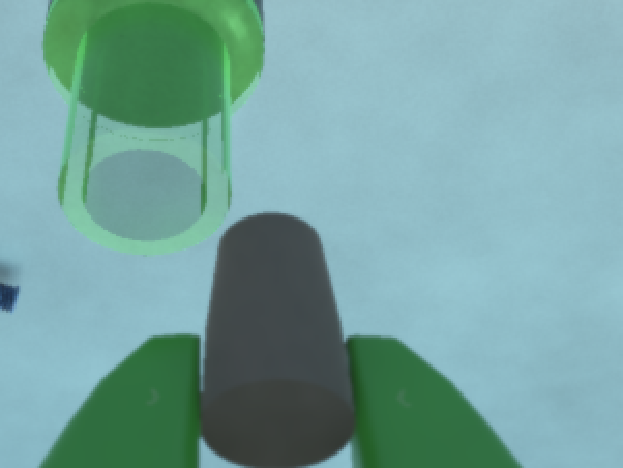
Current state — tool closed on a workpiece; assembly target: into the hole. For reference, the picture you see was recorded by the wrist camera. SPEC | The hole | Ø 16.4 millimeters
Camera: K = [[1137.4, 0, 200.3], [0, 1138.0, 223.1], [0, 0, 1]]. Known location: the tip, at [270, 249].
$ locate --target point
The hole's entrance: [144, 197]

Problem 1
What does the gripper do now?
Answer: Move the workpiece 16.2 mm left and 0.9 mm toward the camera. Then slide it straight in.
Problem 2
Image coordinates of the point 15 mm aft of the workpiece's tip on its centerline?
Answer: [273, 341]
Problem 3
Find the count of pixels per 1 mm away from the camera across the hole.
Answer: 5.6
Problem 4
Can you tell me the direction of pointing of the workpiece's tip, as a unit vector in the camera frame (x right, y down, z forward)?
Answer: [0.01, -0.70, 0.71]
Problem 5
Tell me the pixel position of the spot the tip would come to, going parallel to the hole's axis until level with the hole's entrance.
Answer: [267, 203]
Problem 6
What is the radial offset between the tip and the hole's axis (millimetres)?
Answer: 16.3 mm
